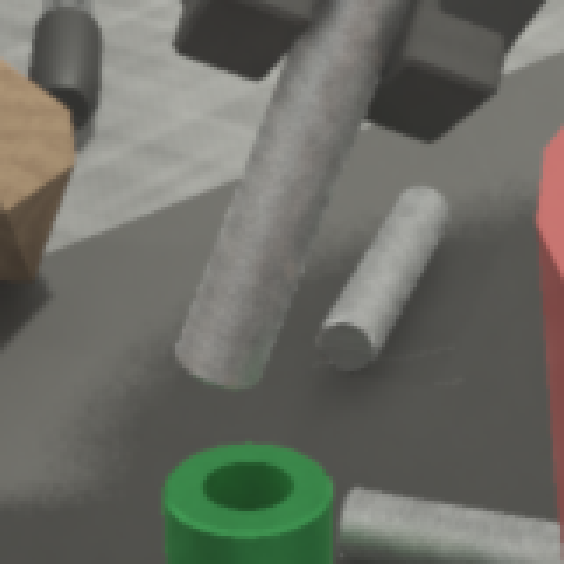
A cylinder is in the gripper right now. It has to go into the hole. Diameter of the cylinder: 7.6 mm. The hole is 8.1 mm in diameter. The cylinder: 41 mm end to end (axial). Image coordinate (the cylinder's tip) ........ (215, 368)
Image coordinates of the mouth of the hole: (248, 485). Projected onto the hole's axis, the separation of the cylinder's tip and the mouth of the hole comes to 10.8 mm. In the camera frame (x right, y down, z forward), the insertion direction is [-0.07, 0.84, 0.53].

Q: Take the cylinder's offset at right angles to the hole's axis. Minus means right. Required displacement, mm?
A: -3 mm
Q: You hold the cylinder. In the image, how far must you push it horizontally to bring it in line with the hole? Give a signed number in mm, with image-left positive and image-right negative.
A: -3 mm
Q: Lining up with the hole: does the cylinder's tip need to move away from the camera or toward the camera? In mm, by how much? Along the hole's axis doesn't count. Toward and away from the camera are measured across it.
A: Toward, 2 mm
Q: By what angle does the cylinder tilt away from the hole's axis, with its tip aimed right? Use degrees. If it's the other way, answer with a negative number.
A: -20.3
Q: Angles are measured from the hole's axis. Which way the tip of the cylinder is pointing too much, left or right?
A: It points too much to the left.
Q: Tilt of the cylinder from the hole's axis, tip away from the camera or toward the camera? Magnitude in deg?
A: Toward, 2.9°
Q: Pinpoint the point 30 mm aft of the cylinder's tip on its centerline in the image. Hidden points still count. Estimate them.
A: (337, 55)
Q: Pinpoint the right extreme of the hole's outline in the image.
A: (294, 484)
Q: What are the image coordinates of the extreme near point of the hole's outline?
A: (249, 511)
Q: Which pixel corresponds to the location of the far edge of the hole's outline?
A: (247, 461)
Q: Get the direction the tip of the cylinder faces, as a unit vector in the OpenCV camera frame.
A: [-0.40, 0.82, 0.40]
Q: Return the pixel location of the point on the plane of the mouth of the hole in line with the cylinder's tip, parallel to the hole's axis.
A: (218, 473)
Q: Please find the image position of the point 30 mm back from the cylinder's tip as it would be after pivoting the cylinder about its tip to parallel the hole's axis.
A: (206, 38)
